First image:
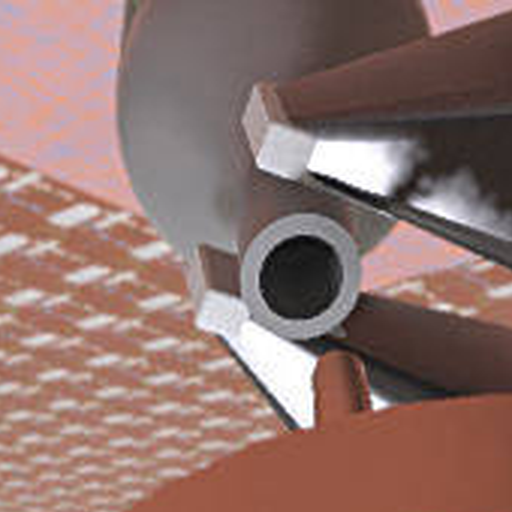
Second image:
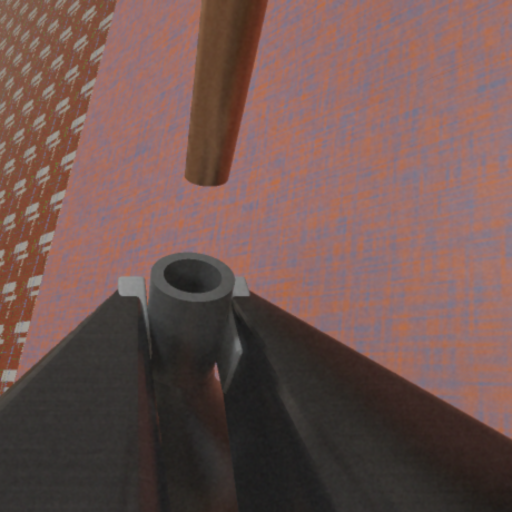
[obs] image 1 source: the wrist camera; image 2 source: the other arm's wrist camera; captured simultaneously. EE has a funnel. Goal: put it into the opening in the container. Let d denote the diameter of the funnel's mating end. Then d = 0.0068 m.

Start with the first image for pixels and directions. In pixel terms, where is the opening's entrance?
(301, 278)
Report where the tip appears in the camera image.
(337, 377)
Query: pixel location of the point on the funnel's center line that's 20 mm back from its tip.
(356, 488)
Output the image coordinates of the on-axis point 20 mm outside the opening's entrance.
(314, 370)
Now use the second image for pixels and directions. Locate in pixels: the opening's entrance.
(192, 275)
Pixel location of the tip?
(206, 176)
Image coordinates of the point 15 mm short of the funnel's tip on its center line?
(228, 35)
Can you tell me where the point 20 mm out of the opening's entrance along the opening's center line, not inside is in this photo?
(213, 145)
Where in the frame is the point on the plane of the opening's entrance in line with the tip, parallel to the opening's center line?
(188, 287)
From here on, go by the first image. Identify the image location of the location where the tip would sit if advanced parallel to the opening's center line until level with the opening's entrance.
(324, 298)
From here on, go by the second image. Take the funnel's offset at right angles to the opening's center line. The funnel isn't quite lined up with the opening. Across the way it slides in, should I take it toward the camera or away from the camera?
away
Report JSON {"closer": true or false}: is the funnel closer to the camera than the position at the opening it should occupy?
{"closer": true}
